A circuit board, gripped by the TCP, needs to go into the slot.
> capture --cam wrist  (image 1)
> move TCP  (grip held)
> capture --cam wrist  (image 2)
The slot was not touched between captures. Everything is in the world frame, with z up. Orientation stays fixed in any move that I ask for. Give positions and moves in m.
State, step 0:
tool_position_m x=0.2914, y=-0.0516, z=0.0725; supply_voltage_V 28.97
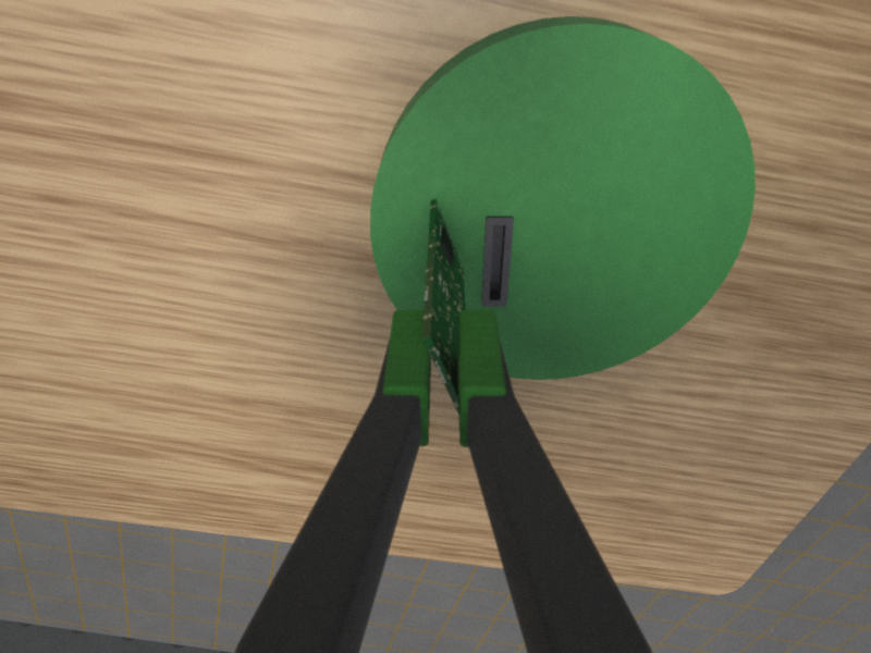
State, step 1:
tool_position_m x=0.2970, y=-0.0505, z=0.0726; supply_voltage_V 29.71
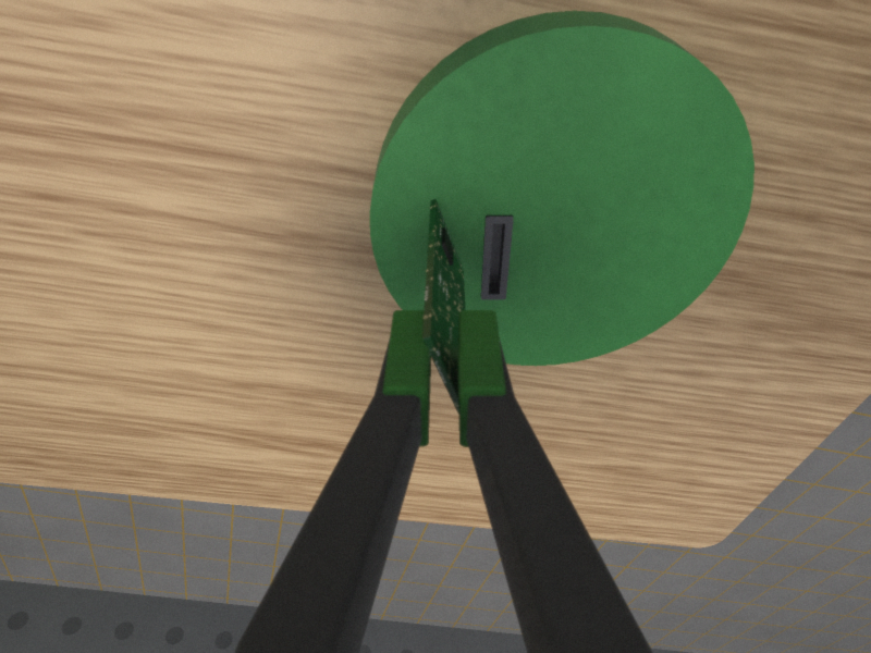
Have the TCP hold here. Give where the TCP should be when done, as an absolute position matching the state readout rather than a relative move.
x=0.2970, y=-0.0505, z=0.0726

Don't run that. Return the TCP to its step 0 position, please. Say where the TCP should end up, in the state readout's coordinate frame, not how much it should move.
x=0.2914, y=-0.0516, z=0.0725
